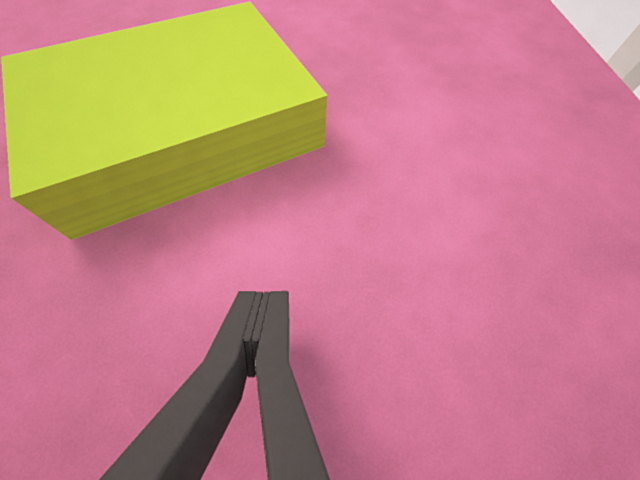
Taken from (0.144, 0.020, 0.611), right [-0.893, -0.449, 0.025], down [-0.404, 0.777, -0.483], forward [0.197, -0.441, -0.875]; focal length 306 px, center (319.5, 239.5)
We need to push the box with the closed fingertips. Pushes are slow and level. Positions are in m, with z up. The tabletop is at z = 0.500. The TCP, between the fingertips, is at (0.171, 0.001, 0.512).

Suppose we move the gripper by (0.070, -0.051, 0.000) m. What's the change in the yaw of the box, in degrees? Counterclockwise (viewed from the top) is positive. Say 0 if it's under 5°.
0

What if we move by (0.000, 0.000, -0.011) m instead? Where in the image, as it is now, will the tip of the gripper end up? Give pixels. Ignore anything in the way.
(268, 317)

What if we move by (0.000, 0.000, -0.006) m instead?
(267, 313)

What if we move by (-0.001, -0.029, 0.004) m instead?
(307, 235)

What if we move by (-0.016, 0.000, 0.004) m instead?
(306, 327)
